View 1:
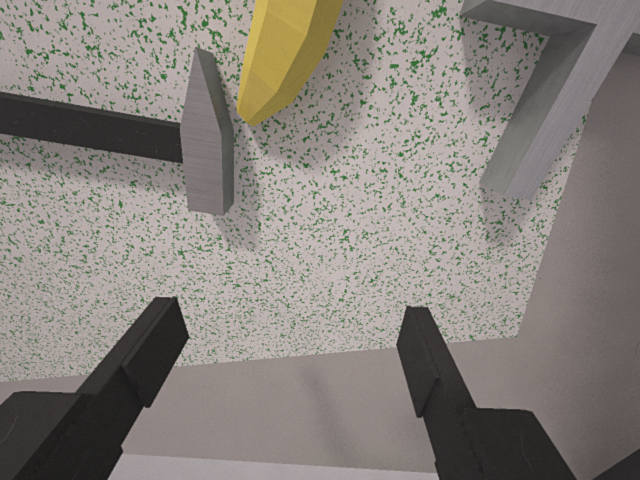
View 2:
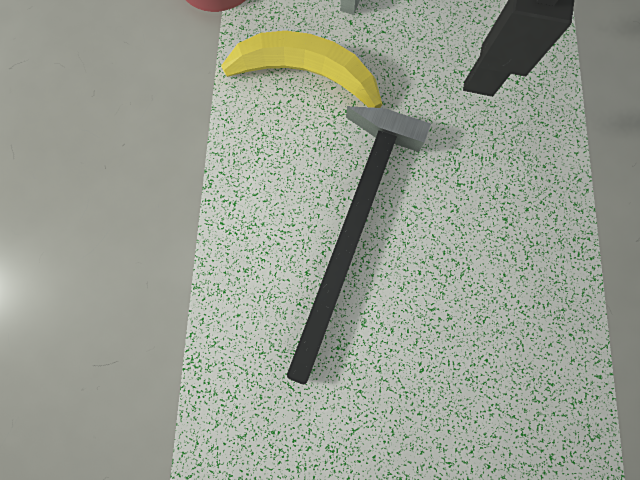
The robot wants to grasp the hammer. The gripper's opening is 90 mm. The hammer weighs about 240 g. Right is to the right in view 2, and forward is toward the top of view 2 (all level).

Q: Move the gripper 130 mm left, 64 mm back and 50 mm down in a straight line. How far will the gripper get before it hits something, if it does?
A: All the way
